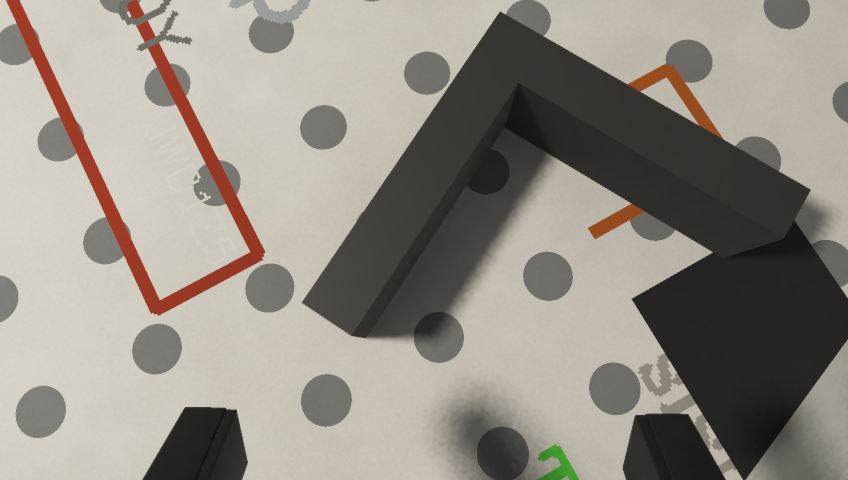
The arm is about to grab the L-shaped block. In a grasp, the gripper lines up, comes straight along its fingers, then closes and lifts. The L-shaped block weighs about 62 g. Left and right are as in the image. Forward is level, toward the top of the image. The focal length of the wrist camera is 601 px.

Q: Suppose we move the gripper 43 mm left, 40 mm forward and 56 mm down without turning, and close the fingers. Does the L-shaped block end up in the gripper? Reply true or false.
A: false

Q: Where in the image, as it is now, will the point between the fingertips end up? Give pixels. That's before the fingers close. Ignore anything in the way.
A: (276, 253)

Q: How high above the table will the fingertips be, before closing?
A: 10 mm

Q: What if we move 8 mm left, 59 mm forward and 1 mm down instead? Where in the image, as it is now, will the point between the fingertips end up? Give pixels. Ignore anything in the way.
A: (388, 108)

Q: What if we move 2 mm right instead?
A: (448, 438)

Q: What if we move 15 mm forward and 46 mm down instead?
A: (434, 349)

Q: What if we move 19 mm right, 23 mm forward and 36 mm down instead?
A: (516, 313)

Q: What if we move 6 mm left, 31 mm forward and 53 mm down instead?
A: (409, 284)

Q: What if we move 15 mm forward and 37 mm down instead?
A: (434, 349)
